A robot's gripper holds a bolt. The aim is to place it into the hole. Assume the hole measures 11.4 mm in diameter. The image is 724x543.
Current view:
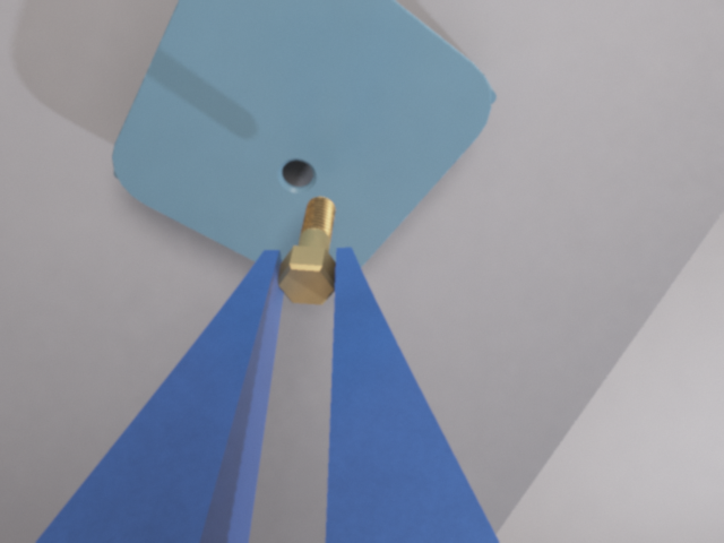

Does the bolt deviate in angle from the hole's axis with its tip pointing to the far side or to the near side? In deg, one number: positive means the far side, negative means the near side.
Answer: -5

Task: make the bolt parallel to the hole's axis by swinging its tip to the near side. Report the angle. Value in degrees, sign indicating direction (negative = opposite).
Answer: -5

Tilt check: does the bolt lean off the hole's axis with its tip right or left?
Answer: Right

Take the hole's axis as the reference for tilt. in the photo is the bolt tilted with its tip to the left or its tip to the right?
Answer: right

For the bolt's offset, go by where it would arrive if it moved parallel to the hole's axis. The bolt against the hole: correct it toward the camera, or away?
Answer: toward the camera

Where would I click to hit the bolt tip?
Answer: [321, 207]

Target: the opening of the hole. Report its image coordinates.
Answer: [297, 176]

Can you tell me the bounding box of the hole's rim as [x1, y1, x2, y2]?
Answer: [281, 161, 312, 190]

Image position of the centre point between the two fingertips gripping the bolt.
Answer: [310, 266]

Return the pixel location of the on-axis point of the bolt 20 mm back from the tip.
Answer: [314, 245]

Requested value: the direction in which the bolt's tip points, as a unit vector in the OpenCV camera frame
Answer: [0.06, -0.67, 0.74]

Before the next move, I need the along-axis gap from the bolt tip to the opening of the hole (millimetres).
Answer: 16 mm

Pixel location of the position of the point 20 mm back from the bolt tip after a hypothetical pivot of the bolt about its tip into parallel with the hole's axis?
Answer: [317, 241]

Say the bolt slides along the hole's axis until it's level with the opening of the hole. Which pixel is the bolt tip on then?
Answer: [323, 184]
